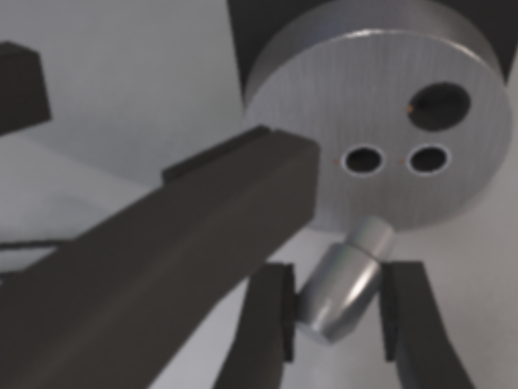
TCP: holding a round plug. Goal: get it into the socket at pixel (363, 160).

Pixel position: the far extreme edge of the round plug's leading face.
[381, 234]
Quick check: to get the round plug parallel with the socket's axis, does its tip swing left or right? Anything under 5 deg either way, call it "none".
Left
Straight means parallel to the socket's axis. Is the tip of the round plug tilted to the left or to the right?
The tip is tilted to the right.
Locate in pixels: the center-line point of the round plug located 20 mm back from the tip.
[346, 279]
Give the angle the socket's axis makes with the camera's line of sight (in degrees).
45
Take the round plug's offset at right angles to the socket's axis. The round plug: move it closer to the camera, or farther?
Farther
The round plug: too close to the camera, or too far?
Too close
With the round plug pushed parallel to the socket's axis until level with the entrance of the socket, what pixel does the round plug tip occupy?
[371, 125]
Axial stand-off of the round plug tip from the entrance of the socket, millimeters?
44.0 mm
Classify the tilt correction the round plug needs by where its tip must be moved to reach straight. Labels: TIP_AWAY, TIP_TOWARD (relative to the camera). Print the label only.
TIP_AWAY
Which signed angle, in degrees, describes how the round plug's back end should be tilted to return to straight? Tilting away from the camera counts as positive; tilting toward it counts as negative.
-7°
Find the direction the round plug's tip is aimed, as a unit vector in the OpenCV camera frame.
[0.52, -0.78, 0.35]
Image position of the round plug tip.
[380, 226]
